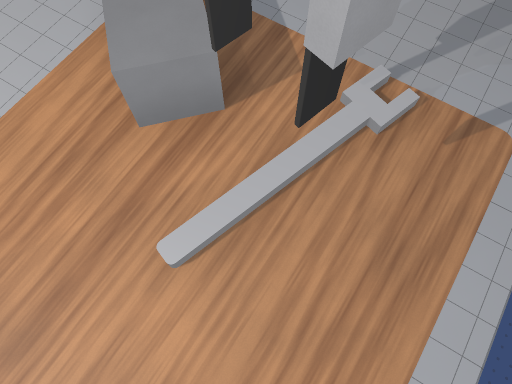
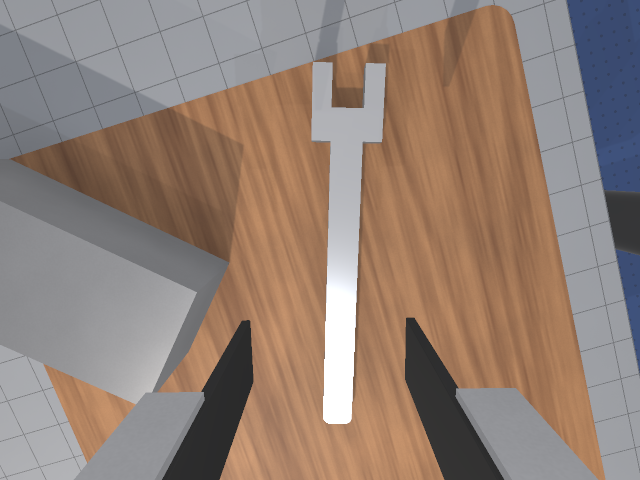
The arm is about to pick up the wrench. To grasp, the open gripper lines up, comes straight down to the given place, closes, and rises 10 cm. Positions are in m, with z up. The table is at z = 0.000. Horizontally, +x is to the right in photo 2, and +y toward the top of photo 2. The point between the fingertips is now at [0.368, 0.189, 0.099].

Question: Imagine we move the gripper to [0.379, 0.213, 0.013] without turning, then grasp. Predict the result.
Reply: The fingers miss it, and close on air.
